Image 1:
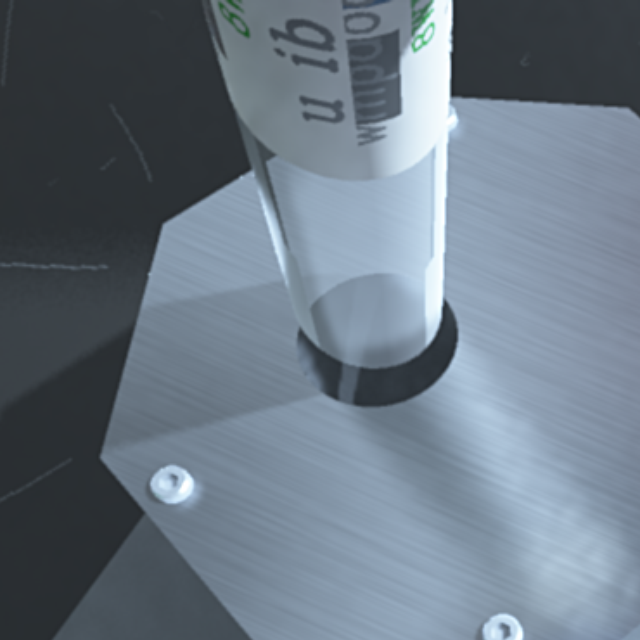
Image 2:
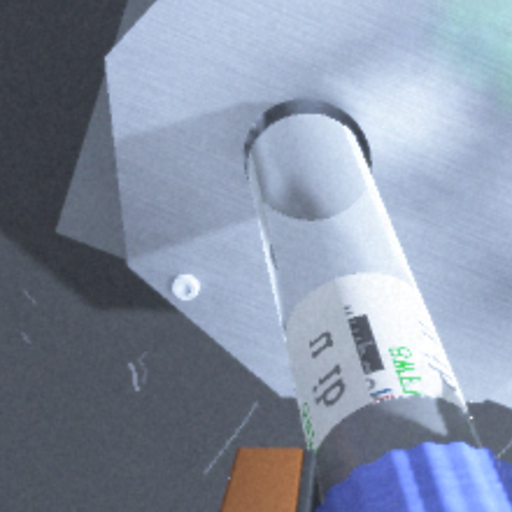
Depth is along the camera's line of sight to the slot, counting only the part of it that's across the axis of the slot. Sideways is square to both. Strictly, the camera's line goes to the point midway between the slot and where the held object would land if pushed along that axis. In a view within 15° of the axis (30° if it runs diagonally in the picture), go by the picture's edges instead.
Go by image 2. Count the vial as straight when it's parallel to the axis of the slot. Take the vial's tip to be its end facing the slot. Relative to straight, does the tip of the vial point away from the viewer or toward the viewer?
toward
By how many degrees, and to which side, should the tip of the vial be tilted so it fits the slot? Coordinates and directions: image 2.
19° to the right
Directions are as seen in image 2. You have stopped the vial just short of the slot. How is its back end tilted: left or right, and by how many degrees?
Right, 19°
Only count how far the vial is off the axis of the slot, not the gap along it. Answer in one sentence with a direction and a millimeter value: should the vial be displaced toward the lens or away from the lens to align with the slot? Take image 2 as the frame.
It should be displaced 2 mm away from the lens.
